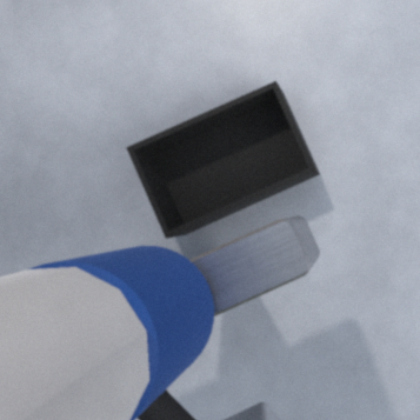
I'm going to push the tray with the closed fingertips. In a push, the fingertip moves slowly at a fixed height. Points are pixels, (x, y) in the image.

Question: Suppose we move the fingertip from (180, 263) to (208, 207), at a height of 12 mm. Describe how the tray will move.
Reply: It slides, and turns clockwise by about 10° (seen from above).
